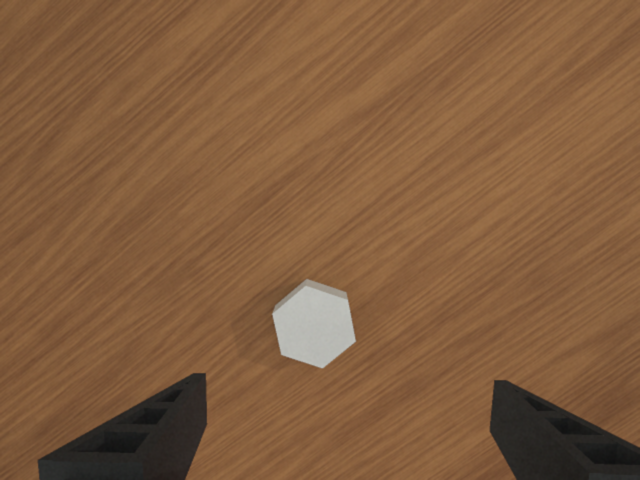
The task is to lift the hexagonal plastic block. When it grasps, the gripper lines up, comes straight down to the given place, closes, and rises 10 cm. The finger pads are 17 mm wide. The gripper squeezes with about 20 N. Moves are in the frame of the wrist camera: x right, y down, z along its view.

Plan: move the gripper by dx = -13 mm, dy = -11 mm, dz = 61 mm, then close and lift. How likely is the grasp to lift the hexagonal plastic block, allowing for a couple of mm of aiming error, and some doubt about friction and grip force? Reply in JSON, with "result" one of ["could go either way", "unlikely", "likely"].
{"result": "likely"}

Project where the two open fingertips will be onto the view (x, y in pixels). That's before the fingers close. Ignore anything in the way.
(214, 325) and (408, 329)

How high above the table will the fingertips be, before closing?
7 mm

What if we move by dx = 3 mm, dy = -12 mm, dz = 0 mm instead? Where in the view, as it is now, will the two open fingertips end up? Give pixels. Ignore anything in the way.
(217, 360) and (502, 366)

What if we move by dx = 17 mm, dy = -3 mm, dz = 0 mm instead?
(261, 388) and (546, 395)

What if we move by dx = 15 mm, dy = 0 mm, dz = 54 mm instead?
(274, 352) and (476, 356)
